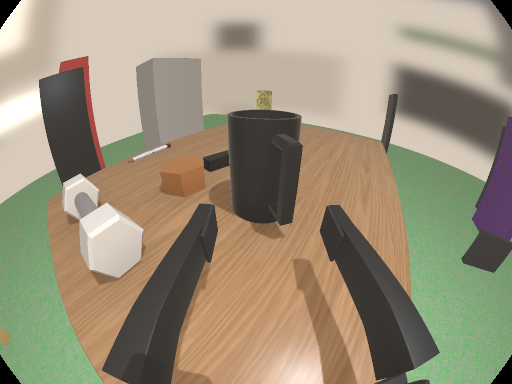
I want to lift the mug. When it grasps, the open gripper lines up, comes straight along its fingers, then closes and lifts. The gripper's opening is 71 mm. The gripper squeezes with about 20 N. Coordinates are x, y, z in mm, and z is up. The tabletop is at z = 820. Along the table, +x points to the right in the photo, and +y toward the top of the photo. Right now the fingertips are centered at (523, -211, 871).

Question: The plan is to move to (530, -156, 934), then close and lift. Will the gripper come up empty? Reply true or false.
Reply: true

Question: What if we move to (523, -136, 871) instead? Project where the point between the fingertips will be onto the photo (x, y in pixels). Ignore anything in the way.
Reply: (265, 170)

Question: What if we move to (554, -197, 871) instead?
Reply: (311, 205)

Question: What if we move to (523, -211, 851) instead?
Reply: (269, 240)
